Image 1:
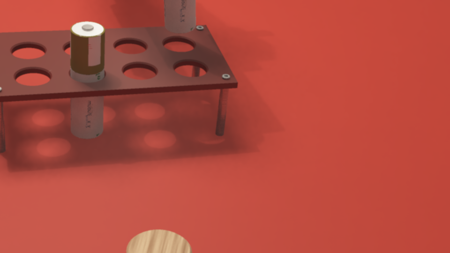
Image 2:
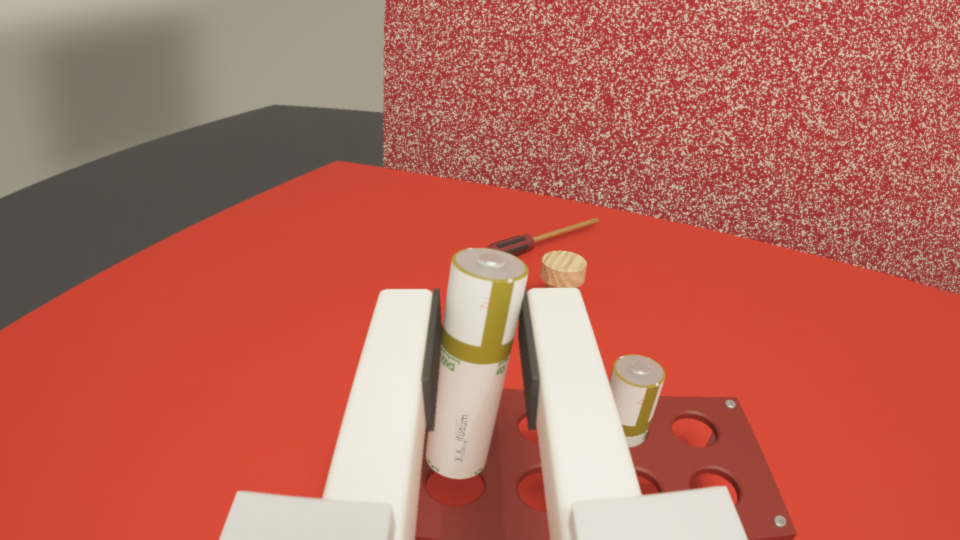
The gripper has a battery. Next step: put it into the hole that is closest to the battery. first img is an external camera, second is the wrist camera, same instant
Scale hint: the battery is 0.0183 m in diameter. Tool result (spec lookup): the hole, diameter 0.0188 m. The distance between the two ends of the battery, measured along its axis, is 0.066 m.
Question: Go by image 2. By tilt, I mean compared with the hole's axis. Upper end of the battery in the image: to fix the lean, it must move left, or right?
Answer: left

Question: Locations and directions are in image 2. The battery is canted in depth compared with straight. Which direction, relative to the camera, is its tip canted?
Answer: Toward the camera

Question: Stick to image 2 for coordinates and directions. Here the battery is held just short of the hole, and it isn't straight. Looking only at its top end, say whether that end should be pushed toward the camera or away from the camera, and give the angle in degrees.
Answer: Toward the camera, 2°

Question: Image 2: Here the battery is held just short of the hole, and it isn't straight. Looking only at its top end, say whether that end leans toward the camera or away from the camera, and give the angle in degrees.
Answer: Away from the camera, 2°
